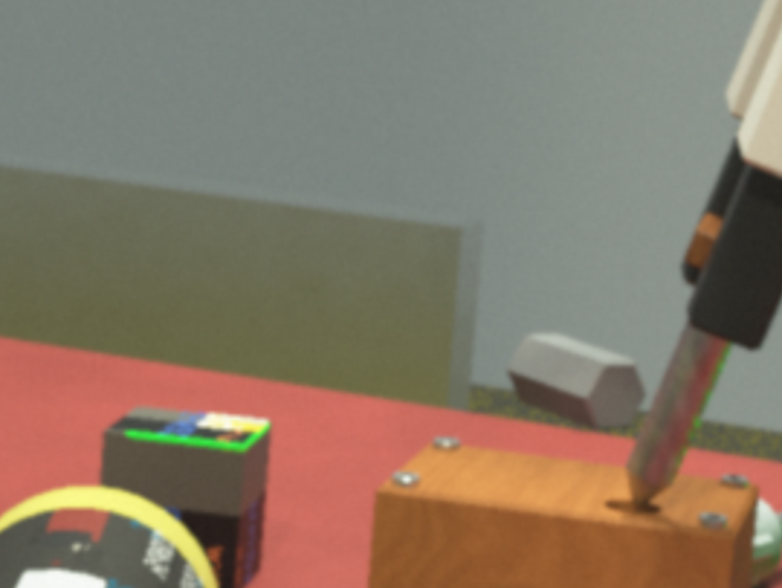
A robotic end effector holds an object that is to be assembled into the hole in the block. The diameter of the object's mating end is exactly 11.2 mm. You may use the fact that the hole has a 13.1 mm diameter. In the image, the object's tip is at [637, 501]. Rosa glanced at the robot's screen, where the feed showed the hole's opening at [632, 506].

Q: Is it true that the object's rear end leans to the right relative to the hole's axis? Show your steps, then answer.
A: Tip at [637, 501]
30 mm back along its center line: [689, 379]
If it were straight, that would be at [650, 367]
The difference has a component of 40.5 px to the right
At about 4.59 px/mm, that's 40.5 / 4.59 = 8.8 mm
Its rear end leans asin(8.8 / 30) = 17° that way, so its tip points to the left
Answer: Yes
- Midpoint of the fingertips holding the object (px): [717, 310]
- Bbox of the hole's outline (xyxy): [603, 499, 662, 514]
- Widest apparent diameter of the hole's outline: 59 px
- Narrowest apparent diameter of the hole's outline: 14 px
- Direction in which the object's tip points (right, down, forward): [-0.36, 0.91, 0.19]
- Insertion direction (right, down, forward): [-0.08, 0.99, 0.10]
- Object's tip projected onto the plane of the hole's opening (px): [637, 510]
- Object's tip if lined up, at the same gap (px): [633, 497]
